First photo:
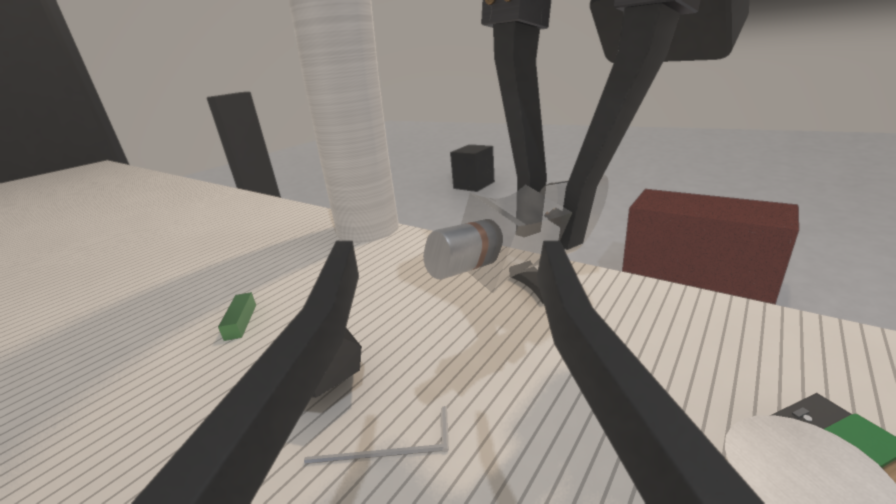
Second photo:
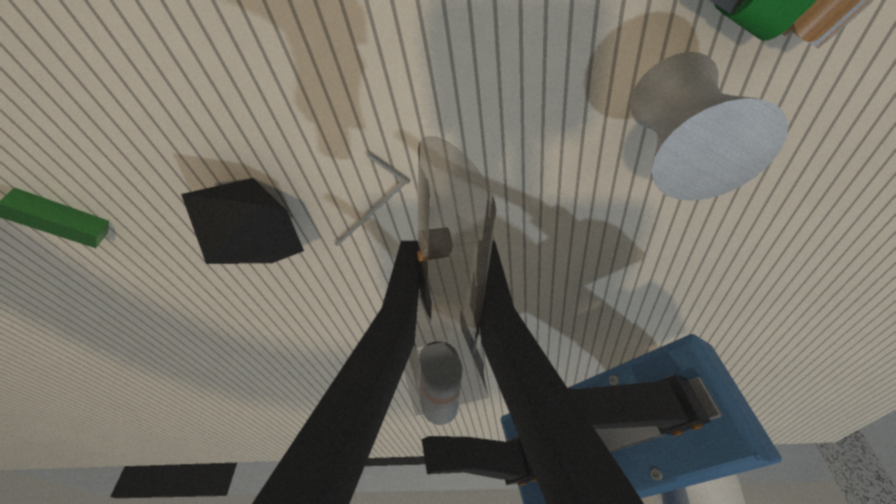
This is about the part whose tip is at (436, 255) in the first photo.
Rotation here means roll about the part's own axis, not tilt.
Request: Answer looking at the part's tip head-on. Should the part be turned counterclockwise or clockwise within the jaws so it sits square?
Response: Counterclockwise
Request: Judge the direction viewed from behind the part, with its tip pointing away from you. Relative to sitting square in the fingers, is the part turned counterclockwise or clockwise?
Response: Counterclockwise
